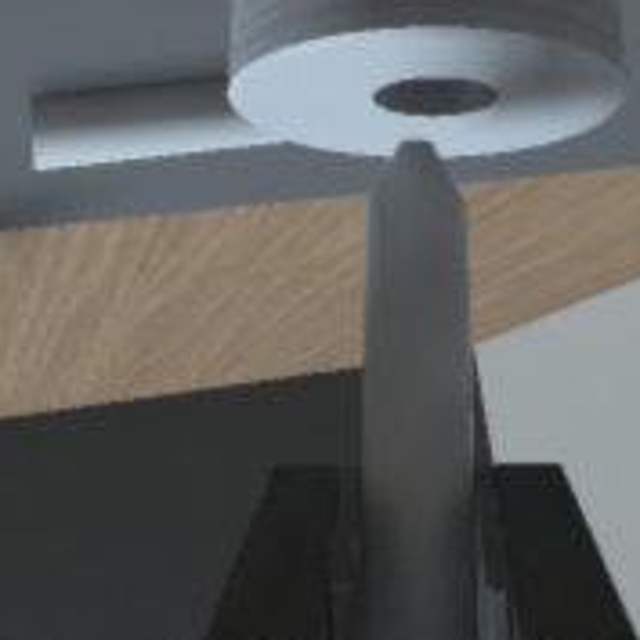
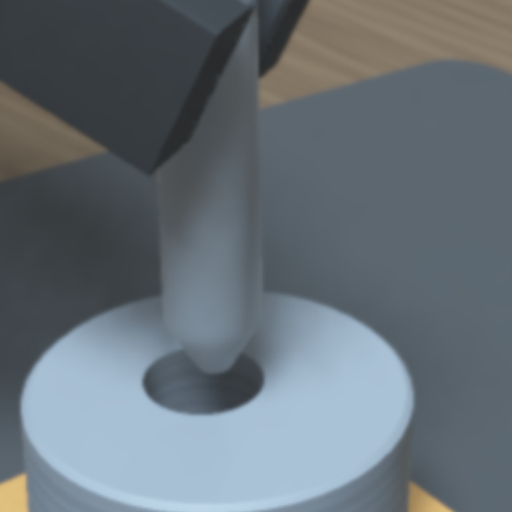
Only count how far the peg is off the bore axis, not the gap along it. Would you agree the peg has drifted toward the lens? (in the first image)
No

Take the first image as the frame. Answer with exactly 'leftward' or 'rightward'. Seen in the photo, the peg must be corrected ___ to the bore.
rightward
